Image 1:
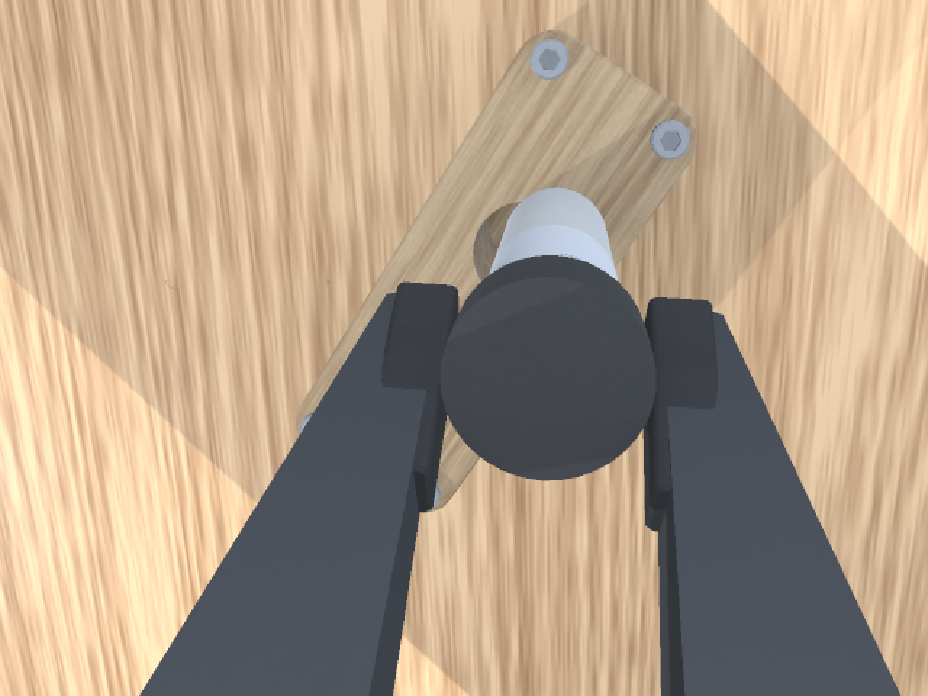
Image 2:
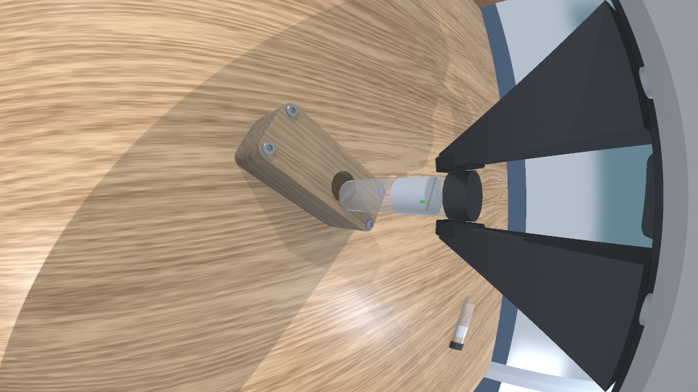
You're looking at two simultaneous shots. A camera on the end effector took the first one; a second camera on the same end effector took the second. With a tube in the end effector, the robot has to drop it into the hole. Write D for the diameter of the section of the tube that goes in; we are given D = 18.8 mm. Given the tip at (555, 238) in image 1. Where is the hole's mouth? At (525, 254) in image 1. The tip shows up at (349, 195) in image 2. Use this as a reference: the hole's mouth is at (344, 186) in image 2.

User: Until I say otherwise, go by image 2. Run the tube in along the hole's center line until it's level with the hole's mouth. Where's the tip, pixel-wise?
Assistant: (348, 195)
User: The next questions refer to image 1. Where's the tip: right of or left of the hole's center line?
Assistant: right
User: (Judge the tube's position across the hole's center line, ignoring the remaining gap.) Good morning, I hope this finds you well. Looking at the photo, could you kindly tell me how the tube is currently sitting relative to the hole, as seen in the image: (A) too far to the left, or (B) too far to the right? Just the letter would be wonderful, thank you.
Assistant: B
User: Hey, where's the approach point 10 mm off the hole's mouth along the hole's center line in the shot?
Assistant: (523, 266)
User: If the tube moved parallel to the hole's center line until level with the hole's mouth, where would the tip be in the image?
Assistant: (555, 236)
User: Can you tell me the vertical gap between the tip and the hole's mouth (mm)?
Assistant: 1.1 mm
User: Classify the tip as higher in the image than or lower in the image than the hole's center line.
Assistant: higher
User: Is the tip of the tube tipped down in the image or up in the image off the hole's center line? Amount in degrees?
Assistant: down, 0.5°
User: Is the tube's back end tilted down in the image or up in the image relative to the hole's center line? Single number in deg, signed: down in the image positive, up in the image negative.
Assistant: -0.5
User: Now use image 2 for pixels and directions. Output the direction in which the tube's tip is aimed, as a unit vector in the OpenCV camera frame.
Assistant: [-0.68, 0.00, 0.73]
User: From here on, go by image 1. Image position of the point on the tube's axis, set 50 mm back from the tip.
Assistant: (551, 308)
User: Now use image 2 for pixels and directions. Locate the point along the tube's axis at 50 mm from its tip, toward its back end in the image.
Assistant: (418, 195)
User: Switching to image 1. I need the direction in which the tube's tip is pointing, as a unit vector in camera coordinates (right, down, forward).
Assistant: [0.10, -0.30, 0.95]
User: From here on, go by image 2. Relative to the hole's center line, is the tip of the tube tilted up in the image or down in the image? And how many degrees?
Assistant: up, 0.1°
